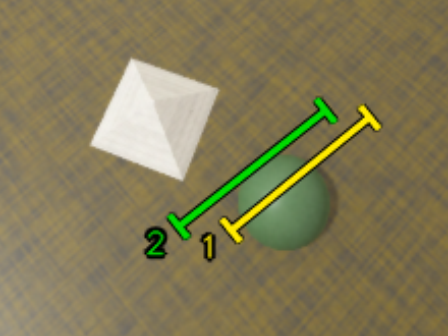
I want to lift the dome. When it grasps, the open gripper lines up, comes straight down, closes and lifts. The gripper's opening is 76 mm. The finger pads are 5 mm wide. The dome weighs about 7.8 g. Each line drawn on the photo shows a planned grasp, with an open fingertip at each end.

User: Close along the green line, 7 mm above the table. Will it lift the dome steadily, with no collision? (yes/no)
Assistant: no
